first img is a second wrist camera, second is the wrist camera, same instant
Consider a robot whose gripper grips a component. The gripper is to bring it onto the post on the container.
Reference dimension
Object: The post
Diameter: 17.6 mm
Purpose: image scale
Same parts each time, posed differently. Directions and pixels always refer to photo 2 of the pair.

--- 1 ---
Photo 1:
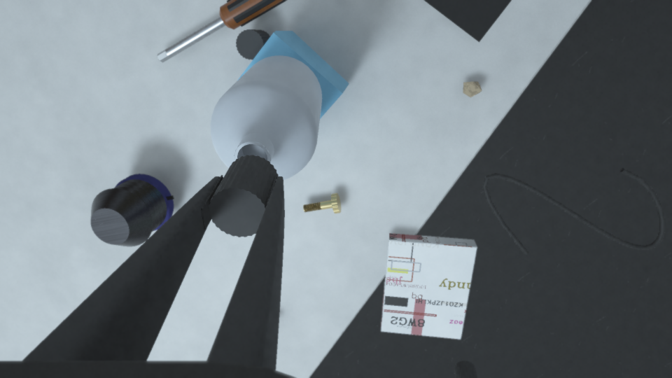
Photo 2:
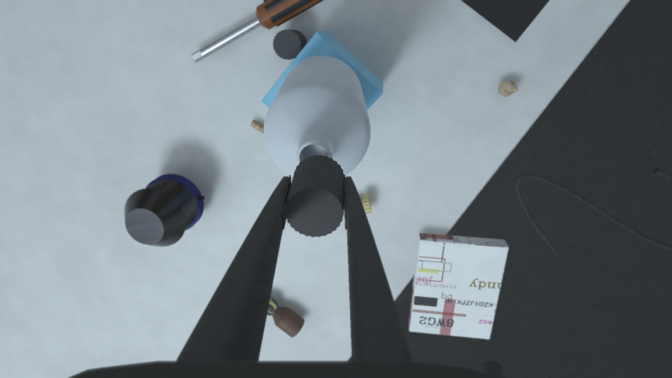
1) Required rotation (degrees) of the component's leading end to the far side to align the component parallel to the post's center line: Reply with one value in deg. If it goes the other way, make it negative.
+3.6
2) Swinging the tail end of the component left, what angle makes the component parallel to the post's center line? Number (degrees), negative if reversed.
-1.5
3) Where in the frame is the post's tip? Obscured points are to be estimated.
(314, 158)
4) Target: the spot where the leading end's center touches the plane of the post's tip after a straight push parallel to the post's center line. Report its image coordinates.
(320, 165)

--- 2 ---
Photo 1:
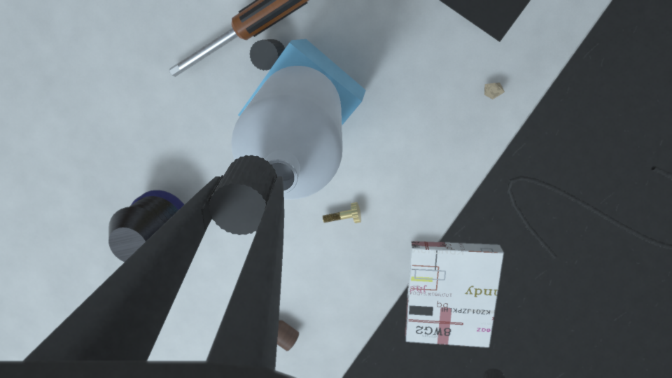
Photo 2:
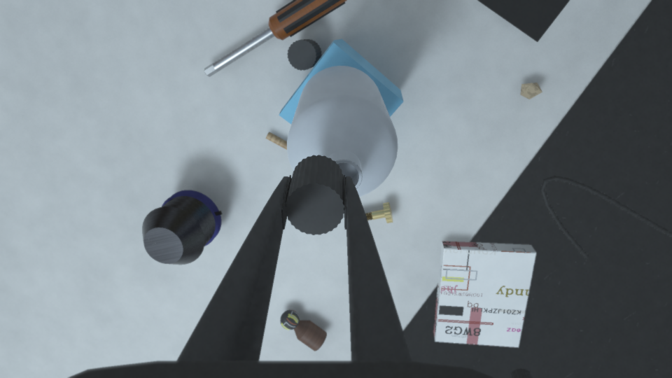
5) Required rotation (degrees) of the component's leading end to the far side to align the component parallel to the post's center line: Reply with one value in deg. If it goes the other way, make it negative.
0.0
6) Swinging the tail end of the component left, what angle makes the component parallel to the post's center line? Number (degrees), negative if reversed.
0.0
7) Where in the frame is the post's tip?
(343, 177)
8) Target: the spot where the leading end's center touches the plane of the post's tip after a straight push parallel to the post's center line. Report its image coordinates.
(318, 175)

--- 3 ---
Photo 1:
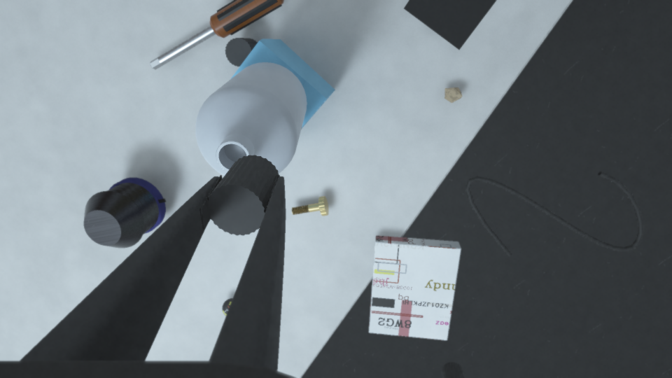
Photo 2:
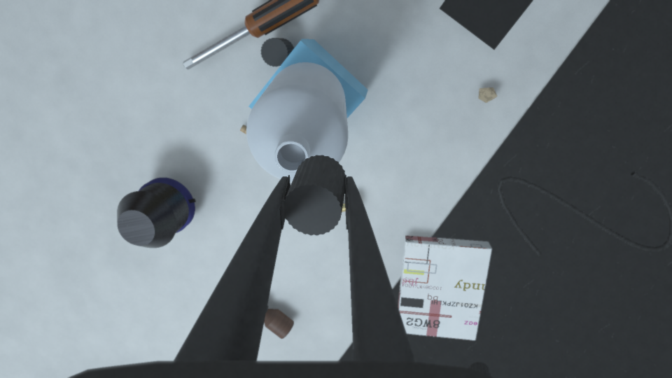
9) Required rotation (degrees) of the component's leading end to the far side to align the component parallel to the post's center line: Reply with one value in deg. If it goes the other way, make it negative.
+2.9
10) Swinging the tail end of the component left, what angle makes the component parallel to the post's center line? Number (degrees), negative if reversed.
-4.5
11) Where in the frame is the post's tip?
(291, 157)
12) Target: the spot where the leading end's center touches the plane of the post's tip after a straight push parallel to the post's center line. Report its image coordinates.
(322, 158)

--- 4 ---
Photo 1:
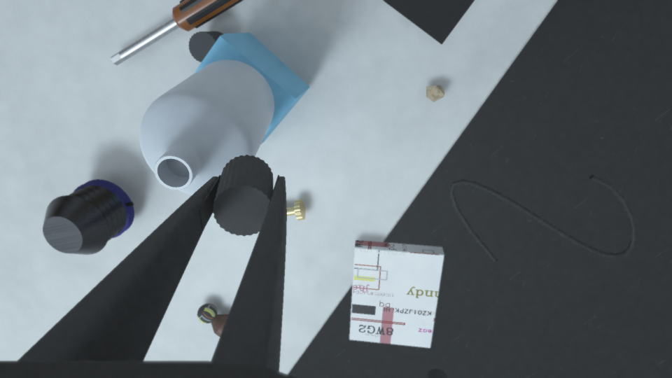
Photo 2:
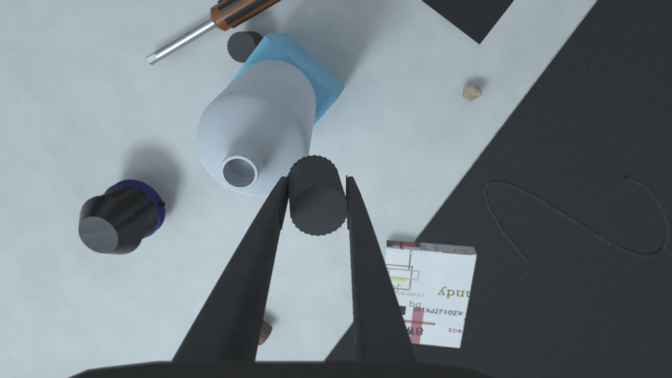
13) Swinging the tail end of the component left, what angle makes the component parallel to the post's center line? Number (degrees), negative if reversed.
+7.4
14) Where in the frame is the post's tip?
(238, 173)
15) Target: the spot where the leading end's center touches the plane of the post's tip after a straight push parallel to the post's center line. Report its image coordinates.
(313, 176)

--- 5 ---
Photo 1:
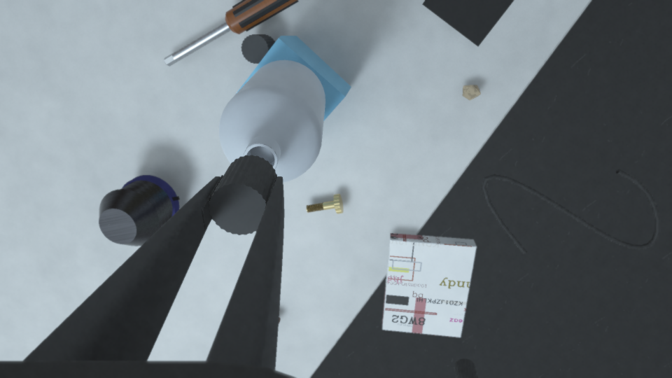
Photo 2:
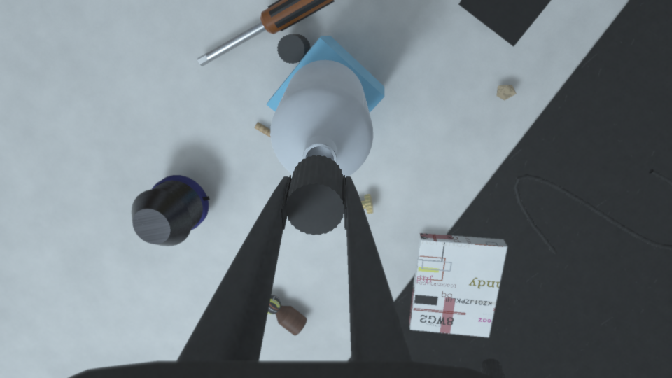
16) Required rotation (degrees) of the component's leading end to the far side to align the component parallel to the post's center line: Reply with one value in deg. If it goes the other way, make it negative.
0.0
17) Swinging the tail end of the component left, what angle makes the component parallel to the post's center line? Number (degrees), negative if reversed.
0.0
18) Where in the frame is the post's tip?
(319, 159)
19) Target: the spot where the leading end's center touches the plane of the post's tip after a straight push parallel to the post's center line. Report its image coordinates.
(319, 159)

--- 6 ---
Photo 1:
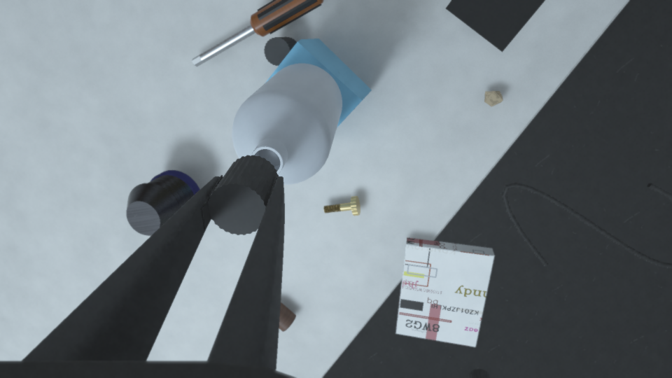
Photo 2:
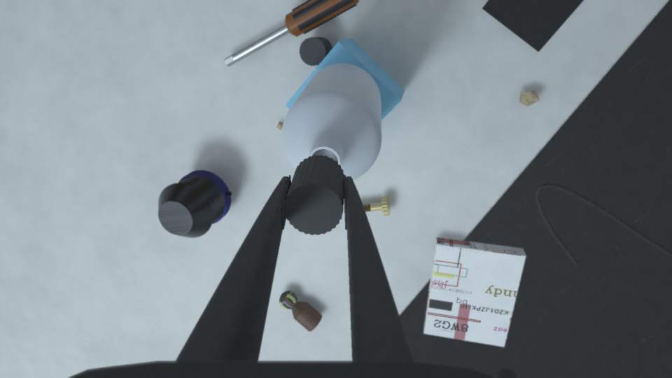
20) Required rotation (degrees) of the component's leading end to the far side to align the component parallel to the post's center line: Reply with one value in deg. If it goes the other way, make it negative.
-0.9
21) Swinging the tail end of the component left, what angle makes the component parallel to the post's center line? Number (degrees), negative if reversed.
+2.6
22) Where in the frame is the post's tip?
(324, 162)
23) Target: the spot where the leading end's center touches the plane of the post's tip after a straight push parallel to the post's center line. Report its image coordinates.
(326, 155)
